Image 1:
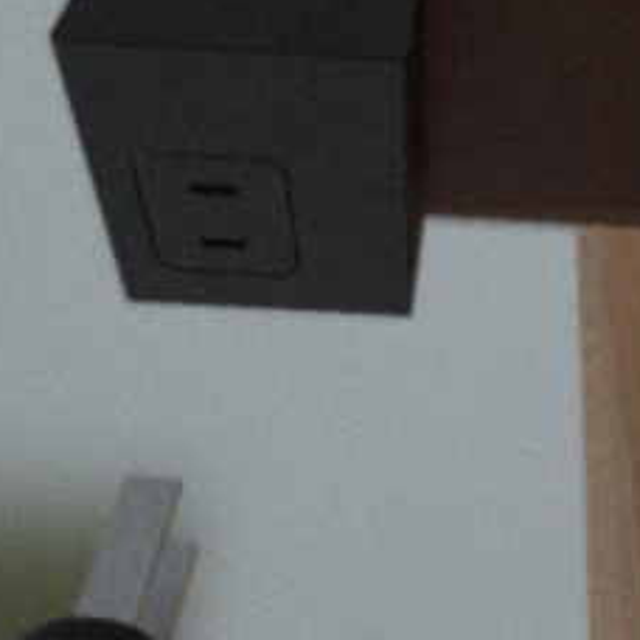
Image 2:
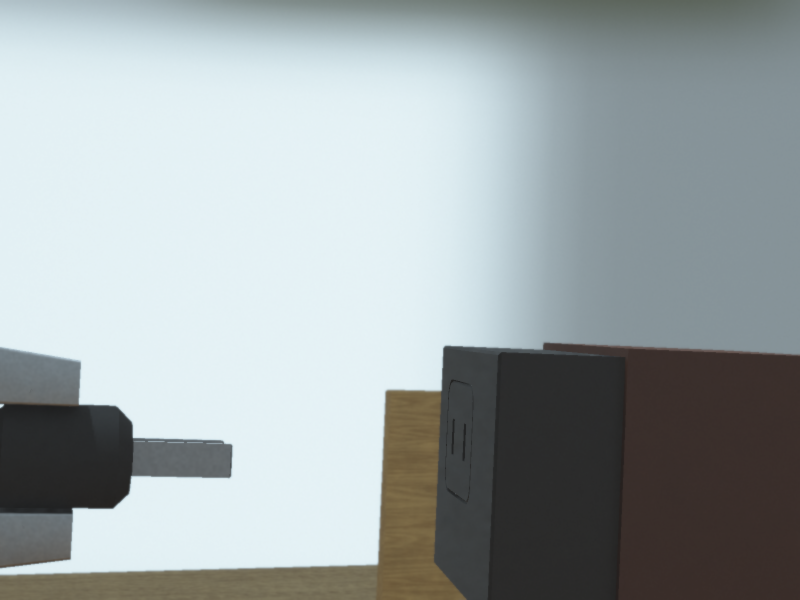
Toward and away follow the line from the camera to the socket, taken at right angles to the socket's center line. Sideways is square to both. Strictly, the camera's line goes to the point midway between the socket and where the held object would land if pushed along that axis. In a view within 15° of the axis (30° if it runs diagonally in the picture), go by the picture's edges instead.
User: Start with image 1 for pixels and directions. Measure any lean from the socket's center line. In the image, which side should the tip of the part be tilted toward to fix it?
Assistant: Left
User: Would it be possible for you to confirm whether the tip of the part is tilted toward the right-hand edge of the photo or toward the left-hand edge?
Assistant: It is tilted toward the right-hand edge.
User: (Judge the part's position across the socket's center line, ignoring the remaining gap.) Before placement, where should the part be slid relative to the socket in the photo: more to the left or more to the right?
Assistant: It should be slid more to the left.
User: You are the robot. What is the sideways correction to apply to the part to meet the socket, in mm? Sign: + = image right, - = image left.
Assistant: -3.9 mm
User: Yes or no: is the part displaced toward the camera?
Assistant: Yes
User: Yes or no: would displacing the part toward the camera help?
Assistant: No
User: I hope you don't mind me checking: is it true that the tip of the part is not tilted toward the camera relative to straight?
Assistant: Yes
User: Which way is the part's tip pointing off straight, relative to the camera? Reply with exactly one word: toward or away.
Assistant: away
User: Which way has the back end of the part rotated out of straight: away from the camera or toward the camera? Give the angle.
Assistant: Toward the camera, 7°
